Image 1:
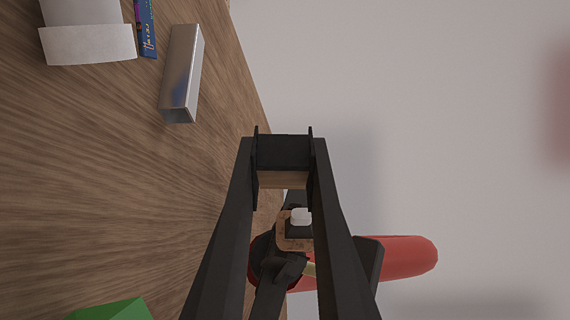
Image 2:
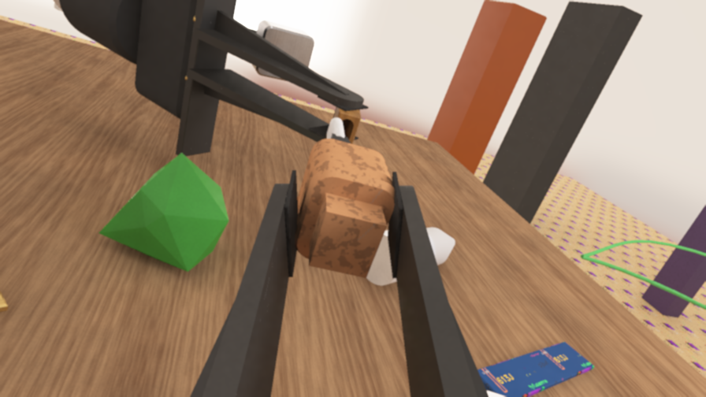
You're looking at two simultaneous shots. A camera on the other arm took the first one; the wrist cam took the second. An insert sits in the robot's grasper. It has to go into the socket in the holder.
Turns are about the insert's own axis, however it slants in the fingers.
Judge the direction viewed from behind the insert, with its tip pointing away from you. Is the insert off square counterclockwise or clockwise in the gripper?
Clockwise
